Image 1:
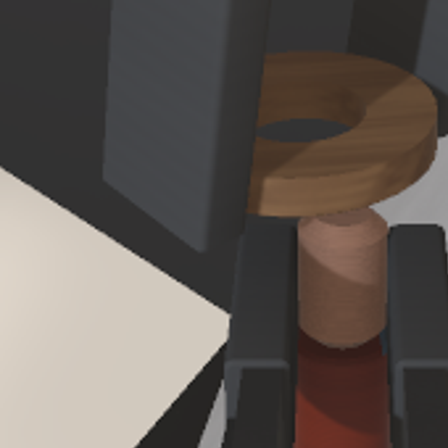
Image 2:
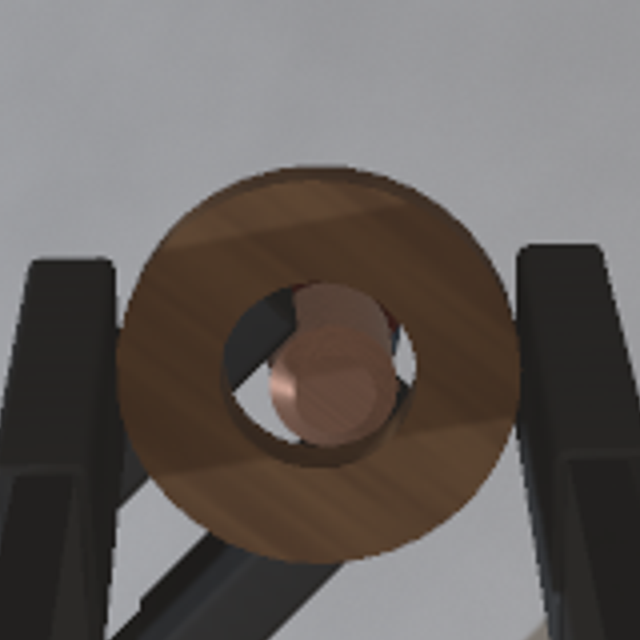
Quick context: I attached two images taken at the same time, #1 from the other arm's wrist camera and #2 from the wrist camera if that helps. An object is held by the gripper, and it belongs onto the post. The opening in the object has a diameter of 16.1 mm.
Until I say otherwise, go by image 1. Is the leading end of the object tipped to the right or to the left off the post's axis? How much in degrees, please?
2° right
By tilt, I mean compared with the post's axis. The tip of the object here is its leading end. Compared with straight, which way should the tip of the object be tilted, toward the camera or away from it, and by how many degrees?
Toward the camera, 3°
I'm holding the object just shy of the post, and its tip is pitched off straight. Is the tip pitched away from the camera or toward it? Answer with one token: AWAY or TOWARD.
AWAY
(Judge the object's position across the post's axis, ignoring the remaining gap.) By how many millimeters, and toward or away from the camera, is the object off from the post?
3.2 mm away from the camera.
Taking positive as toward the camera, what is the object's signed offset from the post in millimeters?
-3.2 mm
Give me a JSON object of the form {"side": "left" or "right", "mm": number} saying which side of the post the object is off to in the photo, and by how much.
{"side": "left", "mm": 5.0}
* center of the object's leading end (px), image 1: (302, 148)
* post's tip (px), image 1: (342, 212)
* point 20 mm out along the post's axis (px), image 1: (343, 61)
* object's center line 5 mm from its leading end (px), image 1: (300, 112)
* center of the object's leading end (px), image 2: (320, 356)
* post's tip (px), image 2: (334, 394)
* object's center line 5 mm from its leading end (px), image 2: (318, 375)
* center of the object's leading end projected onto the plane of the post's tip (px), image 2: (318, 330)
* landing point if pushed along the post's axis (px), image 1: (302, 200)
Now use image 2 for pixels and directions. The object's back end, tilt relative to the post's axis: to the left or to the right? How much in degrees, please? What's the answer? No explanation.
3° left
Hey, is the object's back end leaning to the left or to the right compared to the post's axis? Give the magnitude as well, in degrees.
3° left
